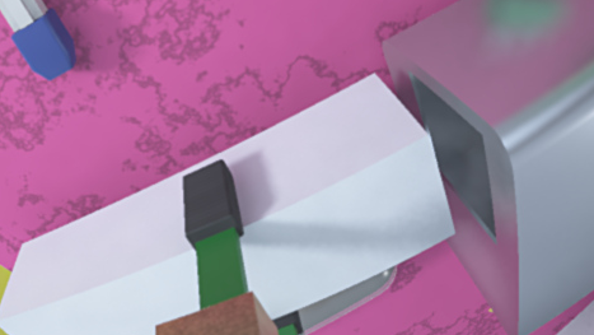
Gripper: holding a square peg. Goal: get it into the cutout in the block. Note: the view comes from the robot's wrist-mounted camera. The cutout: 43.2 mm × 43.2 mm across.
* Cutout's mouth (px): [454, 155]
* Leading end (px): [416, 151]
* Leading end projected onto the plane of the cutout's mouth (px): [446, 134]
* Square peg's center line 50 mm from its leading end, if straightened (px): [272, 223]

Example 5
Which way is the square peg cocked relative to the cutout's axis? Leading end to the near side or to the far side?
Near side

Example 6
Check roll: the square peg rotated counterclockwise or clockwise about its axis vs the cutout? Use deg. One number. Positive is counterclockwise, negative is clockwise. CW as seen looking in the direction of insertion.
0.3

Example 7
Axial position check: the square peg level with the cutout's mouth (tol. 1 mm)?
No
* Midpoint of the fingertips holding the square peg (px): [240, 230]
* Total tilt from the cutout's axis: 3.3 degrees
